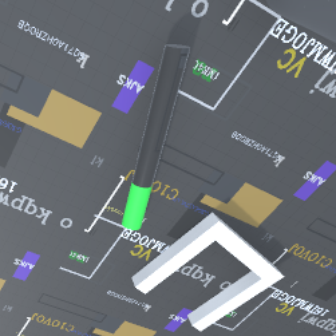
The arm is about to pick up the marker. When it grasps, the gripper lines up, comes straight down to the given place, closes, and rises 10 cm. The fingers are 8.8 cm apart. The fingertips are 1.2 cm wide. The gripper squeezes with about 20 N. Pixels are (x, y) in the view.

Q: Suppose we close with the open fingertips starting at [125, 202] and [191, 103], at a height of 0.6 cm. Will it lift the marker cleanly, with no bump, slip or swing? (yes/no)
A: no
